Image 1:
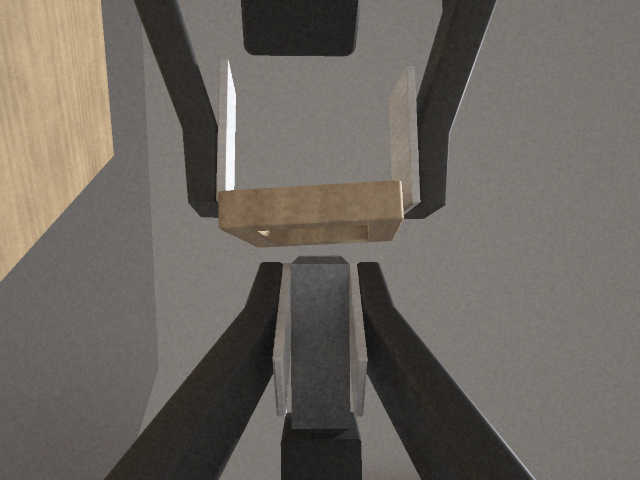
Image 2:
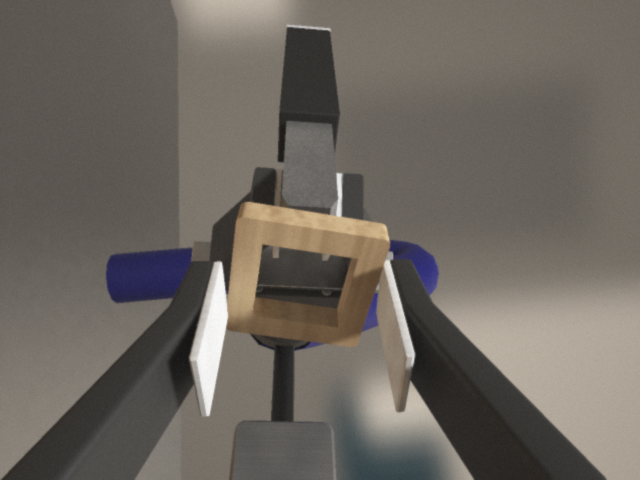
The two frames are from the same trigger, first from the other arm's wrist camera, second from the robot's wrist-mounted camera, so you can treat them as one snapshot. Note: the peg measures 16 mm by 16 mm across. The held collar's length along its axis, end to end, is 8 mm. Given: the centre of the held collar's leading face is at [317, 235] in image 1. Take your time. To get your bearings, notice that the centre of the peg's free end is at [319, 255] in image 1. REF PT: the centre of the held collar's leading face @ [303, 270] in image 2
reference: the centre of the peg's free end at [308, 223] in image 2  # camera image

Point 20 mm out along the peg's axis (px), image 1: [319, 186]
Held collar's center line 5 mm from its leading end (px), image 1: [317, 216]
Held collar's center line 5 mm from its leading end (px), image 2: [302, 281]
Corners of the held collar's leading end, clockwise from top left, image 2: [241, 200], [388, 223], [354, 328], [228, 311]
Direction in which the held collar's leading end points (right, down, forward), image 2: [0.00, -0.56, 0.83]
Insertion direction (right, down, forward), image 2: [-0.02, -0.66, 0.75]
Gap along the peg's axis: 5.6 mm
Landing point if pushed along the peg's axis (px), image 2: [303, 257]
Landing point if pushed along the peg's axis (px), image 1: [318, 257]
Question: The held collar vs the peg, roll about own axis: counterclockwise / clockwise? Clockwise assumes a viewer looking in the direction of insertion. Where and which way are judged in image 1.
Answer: Clockwise
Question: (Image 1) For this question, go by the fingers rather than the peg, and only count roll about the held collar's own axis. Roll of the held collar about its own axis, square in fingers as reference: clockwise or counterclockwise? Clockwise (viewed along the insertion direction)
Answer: Clockwise
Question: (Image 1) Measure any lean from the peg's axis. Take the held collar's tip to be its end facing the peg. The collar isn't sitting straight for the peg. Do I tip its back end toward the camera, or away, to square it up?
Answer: Toward
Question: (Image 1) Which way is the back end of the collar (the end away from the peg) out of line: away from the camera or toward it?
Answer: Away from the camera
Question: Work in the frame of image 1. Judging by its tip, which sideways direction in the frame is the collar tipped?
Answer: Right
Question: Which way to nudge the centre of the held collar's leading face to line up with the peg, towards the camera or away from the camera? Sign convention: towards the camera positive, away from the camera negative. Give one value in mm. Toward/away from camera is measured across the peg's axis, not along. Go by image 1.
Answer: -13.7
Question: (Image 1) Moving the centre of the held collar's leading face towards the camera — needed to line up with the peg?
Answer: No
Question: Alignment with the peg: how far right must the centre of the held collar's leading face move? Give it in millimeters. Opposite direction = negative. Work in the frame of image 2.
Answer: 1.5
